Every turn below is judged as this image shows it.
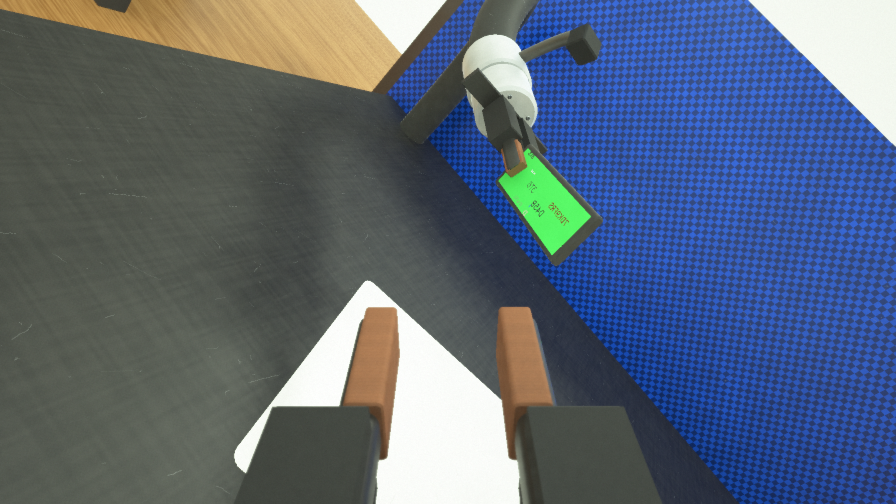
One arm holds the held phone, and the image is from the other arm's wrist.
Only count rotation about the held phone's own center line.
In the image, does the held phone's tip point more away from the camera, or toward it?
Toward

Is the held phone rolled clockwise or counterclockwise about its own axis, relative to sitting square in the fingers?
Counterclockwise
